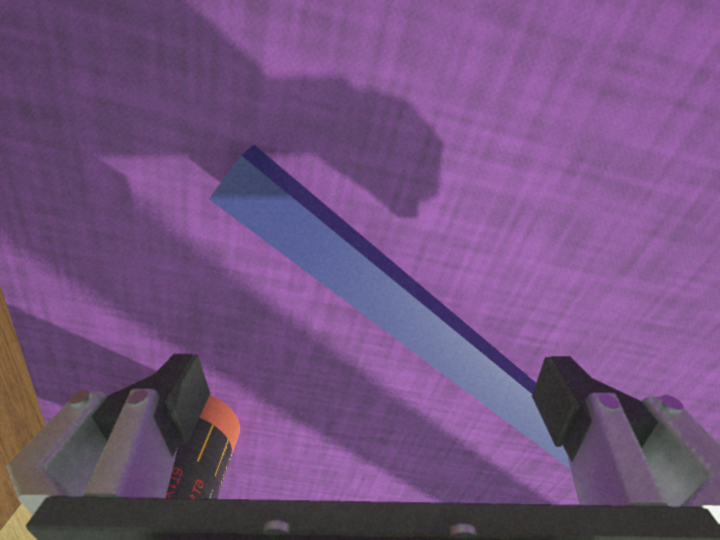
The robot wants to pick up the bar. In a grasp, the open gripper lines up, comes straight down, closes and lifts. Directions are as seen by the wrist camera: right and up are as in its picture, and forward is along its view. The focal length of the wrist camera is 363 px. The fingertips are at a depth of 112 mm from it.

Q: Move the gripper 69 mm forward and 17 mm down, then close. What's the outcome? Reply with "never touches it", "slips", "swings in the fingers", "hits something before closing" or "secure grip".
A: hits something before closing

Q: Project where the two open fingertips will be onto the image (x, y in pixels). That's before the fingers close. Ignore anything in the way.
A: [264, 369] and [470, 370]

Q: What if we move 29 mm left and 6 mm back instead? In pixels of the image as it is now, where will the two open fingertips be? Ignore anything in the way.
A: [100, 379] and [447, 382]

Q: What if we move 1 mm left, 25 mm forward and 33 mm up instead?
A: [231, 268] and [503, 268]

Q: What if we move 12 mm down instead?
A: [204, 410] and [536, 414]

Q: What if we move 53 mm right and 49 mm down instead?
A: [374, 530] and [710, 537]
